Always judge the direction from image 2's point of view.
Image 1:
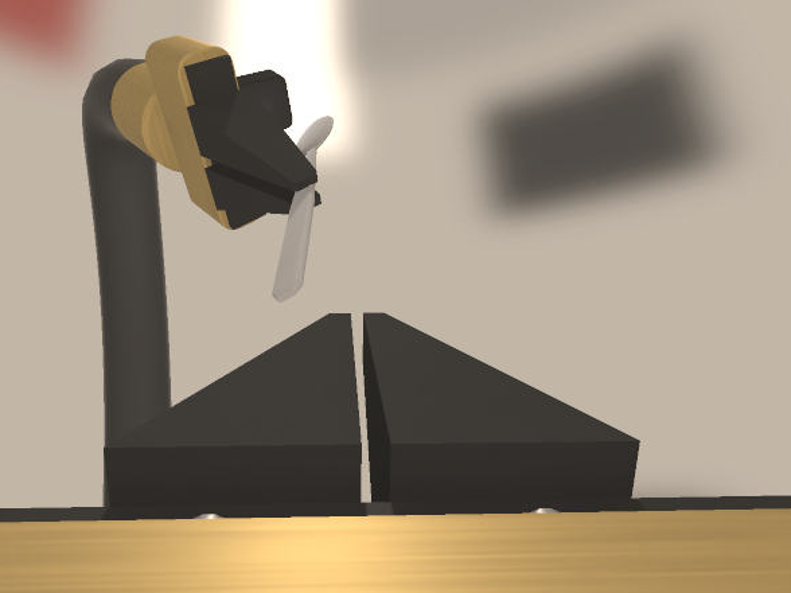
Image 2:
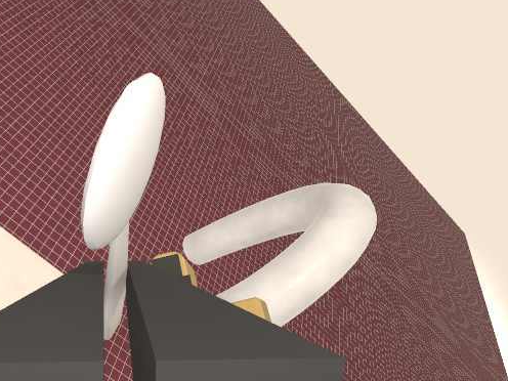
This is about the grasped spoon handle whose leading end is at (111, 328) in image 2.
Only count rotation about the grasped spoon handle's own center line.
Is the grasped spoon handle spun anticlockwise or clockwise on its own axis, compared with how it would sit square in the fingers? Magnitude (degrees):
31° clockwise
